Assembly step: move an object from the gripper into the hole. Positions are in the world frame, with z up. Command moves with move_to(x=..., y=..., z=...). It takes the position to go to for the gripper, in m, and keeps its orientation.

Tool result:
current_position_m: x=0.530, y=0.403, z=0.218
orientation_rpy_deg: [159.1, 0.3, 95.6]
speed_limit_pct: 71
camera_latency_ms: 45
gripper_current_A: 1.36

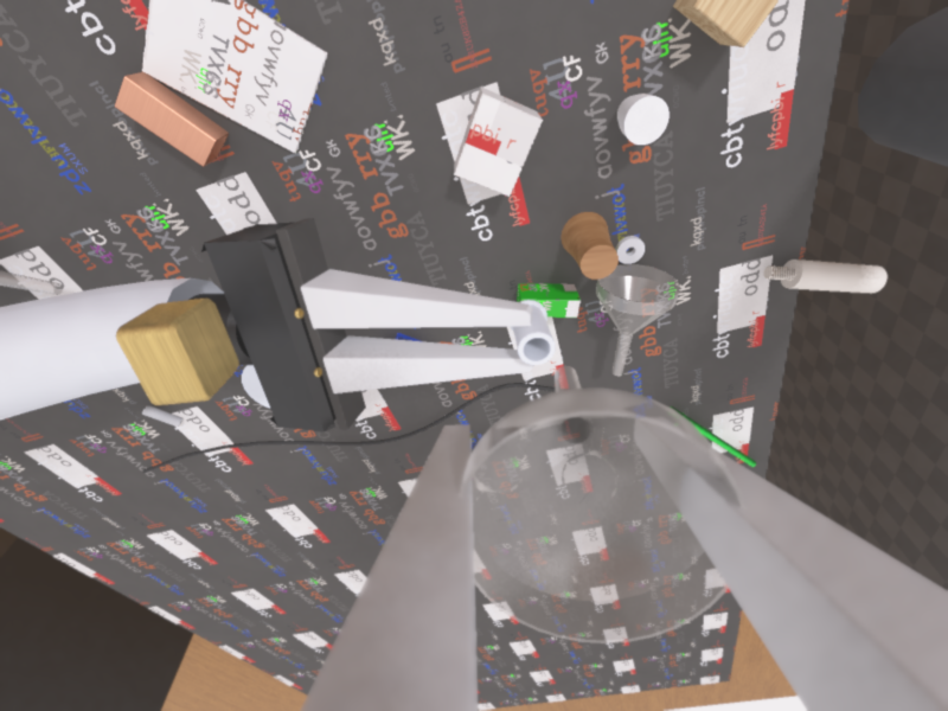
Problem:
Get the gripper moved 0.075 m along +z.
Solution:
move_to(x=0.530, y=0.403, z=0.293)
